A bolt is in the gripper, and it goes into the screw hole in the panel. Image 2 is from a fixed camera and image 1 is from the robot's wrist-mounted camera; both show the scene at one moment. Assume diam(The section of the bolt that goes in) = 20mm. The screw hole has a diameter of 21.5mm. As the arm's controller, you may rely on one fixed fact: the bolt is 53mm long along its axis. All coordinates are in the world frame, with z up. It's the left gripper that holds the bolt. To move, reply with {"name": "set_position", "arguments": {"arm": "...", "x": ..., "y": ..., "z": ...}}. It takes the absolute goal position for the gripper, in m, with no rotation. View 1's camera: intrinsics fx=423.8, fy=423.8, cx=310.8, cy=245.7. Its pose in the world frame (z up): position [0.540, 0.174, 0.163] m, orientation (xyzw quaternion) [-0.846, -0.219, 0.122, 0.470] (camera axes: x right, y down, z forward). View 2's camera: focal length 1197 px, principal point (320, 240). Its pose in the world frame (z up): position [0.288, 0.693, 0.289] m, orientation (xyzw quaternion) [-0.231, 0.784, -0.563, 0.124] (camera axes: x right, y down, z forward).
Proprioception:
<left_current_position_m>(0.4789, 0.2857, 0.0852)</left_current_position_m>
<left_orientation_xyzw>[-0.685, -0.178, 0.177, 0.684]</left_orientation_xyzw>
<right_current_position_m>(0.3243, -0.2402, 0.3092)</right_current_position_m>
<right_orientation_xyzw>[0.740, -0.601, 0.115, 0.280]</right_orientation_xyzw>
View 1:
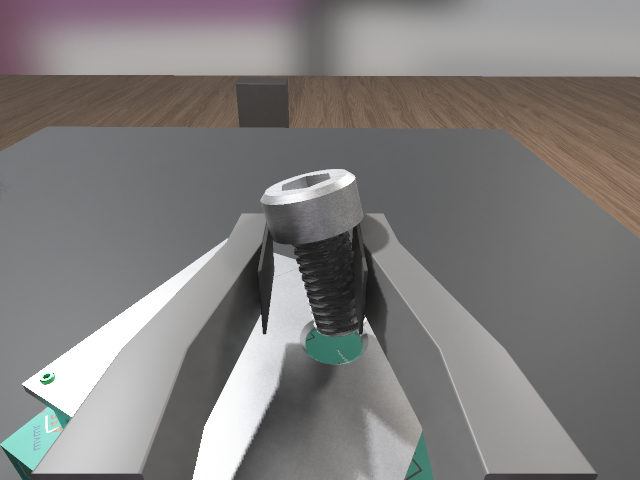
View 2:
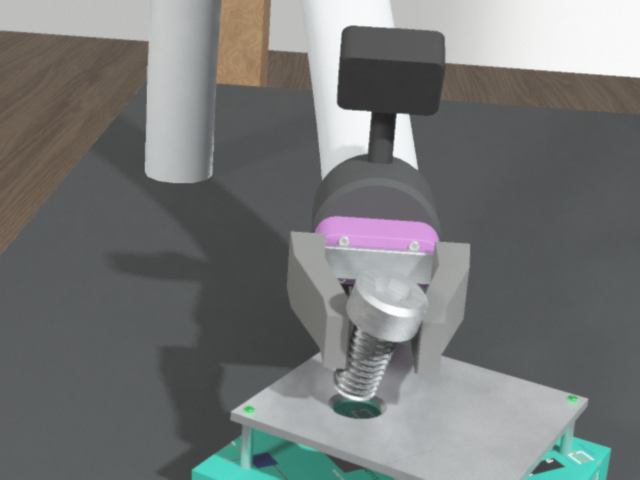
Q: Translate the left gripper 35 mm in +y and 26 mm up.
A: {"name": "set_position", "arguments": {"arm": "left", "x": 0.4789, "y": 0.3207, "z": 0.1112}}
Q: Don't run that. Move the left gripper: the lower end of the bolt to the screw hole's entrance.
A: {"name": "set_position", "arguments": {"arm": "left", "x": 0.4765, "y": 0.2849, "z": 0.0769}}
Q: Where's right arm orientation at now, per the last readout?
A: [0.740, -0.601, 0.115, 0.280]
